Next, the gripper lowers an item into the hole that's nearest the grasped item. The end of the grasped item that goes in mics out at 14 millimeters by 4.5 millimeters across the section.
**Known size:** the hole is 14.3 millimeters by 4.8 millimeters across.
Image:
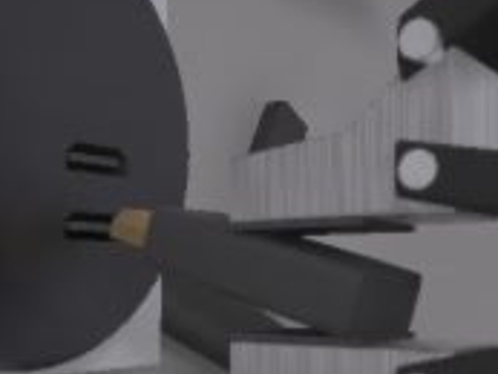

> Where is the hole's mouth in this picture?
(96,226)
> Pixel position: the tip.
(142,224)
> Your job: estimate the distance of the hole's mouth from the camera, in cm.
14.7 cm
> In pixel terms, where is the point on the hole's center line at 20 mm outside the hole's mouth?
(187,225)
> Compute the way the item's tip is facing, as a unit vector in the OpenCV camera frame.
[-0.76, -0.27, 0.59]
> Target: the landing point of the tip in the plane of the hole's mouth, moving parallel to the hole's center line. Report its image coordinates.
(100,224)
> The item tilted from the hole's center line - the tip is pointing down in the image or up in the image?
up
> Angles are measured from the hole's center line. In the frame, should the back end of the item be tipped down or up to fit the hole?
up
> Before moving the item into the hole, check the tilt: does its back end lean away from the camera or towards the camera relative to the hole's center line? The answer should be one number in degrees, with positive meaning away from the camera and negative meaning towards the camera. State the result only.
-1.1
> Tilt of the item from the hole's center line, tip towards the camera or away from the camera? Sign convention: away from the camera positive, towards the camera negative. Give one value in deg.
+1.1
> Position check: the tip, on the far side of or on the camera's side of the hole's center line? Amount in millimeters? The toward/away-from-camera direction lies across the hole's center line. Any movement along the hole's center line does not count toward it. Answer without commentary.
0.9 mm to the far side
